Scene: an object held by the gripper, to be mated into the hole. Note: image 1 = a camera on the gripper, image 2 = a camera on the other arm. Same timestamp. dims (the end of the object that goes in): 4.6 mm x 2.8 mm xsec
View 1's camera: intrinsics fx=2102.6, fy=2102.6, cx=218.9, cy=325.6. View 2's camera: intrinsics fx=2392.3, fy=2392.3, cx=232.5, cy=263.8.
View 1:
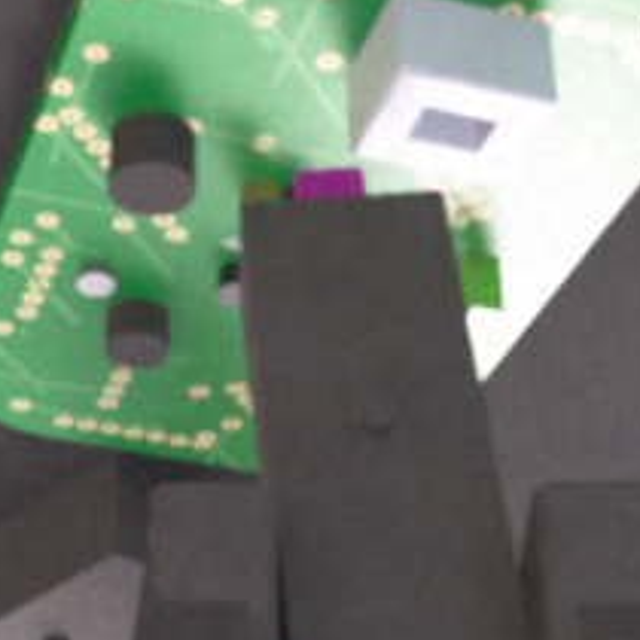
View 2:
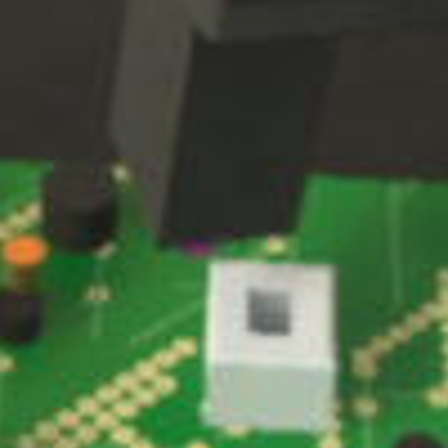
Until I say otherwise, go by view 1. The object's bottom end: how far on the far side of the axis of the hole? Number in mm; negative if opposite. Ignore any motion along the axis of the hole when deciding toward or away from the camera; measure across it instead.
+3.3

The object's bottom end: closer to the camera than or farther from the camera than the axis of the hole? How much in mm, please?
farther, 3.3 mm

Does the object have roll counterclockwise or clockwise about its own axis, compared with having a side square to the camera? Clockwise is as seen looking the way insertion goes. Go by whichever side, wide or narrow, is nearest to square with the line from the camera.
clockwise

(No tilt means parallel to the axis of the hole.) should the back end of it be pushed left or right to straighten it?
left

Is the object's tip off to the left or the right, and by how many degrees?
The left, 5.5°

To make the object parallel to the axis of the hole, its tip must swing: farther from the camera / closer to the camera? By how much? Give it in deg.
closer, 3.2 deg

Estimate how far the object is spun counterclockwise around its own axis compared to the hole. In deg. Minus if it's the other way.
+18.4

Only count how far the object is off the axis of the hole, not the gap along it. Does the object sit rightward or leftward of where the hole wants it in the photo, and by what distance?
Leftward, 8.5 mm

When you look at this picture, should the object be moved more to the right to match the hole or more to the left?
right
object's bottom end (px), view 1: (328, 180)
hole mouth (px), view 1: (452, 130)
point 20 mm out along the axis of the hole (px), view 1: (469, 382)
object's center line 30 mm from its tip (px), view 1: (385, 554)
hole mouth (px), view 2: (272, 309)
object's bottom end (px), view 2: (191, 238)
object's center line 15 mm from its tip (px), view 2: (217, 94)
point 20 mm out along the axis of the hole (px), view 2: (290, 100)
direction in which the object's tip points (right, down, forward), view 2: [-0.14, 0.70, 0.70]
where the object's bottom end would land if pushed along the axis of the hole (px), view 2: (190, 248)
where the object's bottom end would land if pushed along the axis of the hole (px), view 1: (327, 168)

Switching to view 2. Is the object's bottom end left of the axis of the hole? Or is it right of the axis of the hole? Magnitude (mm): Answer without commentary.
left, 6.6 mm

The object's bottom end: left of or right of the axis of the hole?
left

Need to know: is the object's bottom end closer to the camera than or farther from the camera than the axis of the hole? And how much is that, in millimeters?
farther, 6.4 mm

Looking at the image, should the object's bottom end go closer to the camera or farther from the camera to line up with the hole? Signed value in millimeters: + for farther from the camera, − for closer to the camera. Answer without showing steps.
-6.4
